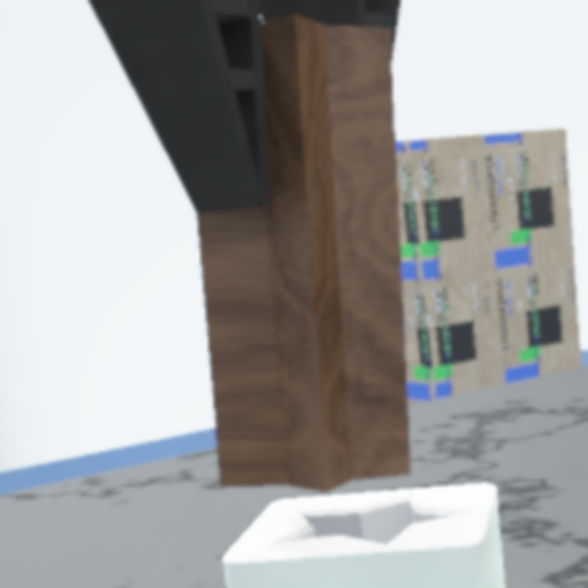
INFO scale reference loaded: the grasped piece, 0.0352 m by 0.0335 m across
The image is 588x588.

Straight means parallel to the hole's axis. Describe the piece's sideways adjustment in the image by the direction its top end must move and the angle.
Left, 4.1°

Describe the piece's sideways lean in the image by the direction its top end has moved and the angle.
Right, 4.1°

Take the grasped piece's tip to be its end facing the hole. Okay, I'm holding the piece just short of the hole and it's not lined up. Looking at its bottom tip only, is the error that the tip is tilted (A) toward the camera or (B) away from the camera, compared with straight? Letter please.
A

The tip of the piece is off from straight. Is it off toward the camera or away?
toward

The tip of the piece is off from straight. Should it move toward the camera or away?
away

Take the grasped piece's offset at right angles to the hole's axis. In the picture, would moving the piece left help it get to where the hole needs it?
No

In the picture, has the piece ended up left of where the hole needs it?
Yes

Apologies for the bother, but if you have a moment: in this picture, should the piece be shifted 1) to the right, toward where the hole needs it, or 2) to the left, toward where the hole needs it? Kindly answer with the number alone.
1
